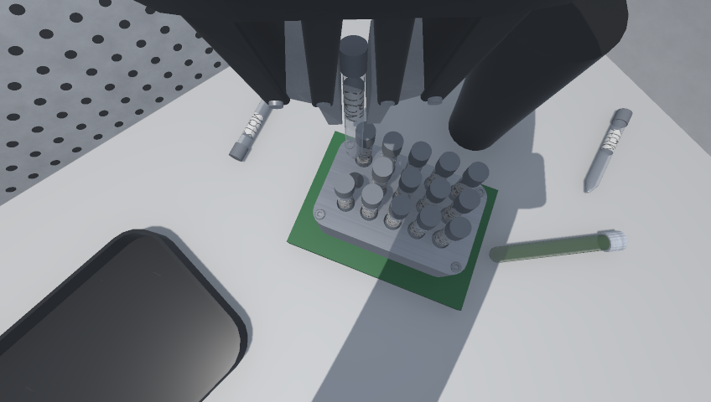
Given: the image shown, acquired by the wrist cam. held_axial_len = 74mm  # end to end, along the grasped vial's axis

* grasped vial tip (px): x=354, y=157
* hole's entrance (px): x=354, y=180
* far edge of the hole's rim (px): x=354, y=172
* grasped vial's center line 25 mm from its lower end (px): x=354, y=129
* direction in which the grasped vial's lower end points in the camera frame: [0.00, 0.43, 0.90]
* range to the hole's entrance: 22.6 cm
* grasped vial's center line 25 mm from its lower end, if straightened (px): x=354, y=138
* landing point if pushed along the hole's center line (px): x=354, y=174
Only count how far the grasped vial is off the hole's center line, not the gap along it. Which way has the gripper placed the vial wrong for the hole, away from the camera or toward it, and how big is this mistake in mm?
Away from the camera, 3.8 mm.
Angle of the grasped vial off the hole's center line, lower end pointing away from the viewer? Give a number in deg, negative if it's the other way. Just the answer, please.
-11.5
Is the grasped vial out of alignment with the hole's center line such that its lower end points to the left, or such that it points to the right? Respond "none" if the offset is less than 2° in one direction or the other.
none
